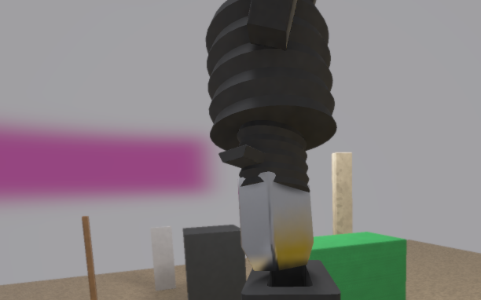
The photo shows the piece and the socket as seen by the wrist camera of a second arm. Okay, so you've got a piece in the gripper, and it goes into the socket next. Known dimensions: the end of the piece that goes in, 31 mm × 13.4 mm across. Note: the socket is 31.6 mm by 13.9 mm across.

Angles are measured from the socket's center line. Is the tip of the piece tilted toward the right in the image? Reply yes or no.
yes
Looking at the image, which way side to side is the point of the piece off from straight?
Right
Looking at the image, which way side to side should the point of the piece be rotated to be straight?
Left
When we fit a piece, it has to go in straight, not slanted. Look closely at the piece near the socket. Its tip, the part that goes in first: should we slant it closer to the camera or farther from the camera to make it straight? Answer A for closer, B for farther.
B
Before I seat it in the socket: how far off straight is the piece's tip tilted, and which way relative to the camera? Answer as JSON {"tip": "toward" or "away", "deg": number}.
{"tip": "toward", "deg": 9}
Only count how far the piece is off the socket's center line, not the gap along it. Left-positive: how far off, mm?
2 mm
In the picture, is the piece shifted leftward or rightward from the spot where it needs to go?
It's shifted leftward.
